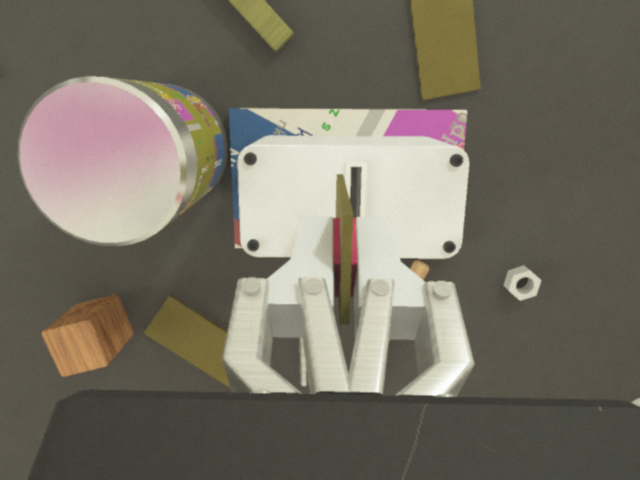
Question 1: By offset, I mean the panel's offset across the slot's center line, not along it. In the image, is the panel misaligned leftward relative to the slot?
Yes

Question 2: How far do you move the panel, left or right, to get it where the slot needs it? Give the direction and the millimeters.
7 mm right

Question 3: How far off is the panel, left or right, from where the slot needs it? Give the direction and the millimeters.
7 mm left
